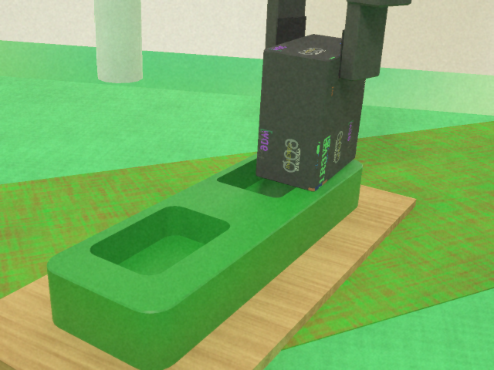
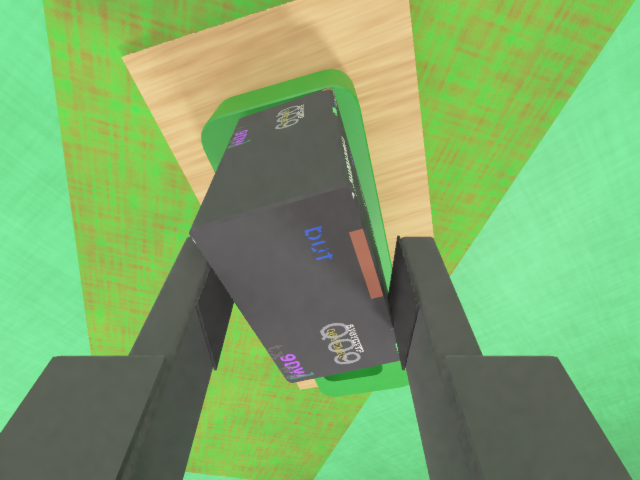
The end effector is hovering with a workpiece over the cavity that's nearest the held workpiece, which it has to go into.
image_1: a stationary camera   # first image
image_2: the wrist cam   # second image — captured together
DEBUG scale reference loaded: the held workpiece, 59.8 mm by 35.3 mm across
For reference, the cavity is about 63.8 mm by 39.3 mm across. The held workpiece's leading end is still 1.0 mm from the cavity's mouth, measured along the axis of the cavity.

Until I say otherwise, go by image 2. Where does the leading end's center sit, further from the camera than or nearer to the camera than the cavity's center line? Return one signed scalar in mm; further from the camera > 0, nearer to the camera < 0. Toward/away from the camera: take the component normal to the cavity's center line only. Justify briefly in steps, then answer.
Image 2: leading end at (311, 177), cavity at (294, 214)
Image 1: leading end at (307, 166), cavity at (276, 171)
Let g be the gap along the axis, d the offset away from image 2's camera, and s the offset to the right in image 2
s ≈ 5.5 mm
In image 2 it looks -15.0 mm out along the axis: 0.54 g + 0.84 d - 0.03 s = -15.0
In image 1 it looks 3.8 mm out along the axis: 0.93 g - 0.24 d - 0.28 s = 3.8
Solving: g = 1.0 mm, d = -18.3 mm
Final answer: -18.3
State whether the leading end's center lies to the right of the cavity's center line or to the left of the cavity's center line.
Right
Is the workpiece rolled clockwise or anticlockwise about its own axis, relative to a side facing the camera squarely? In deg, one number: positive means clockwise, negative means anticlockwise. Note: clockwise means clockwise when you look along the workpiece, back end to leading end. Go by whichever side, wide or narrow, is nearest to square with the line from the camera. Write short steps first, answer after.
Across its leading end, its midline runs from (270, 189) to (353, 164)
Square to the camera, that would run from (267, 177) to (354, 176)
So it's rolled about 18° anticlockwise
Final answer: -18
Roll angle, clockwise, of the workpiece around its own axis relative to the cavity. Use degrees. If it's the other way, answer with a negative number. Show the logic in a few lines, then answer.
Across its leading end, its midline runs from (270, 189) to (353, 164)
Matched to the cavity, that would run from (269, 187) to (353, 166)
So it's rolled about 3° anticlockwise
Final answer: -3
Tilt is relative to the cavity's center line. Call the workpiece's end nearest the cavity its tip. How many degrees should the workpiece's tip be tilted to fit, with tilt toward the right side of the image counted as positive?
2°
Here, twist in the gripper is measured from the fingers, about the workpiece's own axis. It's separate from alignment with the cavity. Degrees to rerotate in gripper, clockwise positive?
+18°
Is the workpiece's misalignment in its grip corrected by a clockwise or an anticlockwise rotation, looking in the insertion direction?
Clockwise
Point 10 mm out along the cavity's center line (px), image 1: (277, 154)
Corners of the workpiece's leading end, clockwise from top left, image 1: (255, 176), (302, 145), (354, 157), (313, 192)
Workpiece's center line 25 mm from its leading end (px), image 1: (311, 124)
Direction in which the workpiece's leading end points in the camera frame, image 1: [-0.05, 0.91, 0.41]
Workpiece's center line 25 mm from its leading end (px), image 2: (311, 211)
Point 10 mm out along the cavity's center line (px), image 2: (293, 227)
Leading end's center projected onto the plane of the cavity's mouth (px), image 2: (311, 176)
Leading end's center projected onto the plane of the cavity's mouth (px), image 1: (307, 168)
